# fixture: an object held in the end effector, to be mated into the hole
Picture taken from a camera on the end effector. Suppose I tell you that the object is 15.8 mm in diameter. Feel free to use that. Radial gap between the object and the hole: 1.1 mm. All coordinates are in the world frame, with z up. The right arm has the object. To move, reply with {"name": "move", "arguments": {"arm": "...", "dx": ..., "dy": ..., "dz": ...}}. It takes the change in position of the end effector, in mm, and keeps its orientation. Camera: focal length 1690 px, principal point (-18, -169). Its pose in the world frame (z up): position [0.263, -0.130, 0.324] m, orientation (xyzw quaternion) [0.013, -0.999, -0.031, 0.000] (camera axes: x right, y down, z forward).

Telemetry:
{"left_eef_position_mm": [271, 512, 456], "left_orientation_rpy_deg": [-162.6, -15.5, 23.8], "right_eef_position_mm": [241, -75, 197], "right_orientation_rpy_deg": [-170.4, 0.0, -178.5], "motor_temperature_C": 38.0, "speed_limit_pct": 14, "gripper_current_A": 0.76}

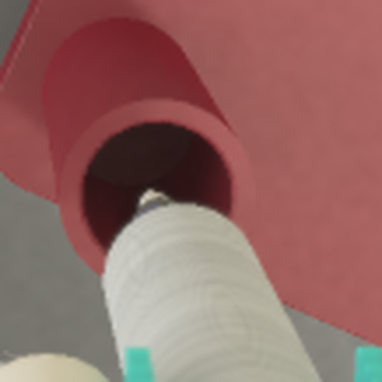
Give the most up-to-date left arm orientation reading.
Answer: [-162.6, -15.5, 23.8]

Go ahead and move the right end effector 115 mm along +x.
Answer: {"name": "move", "arguments": {"arm": "right", "dx": 115, "dy": 0, "dz": 0}}
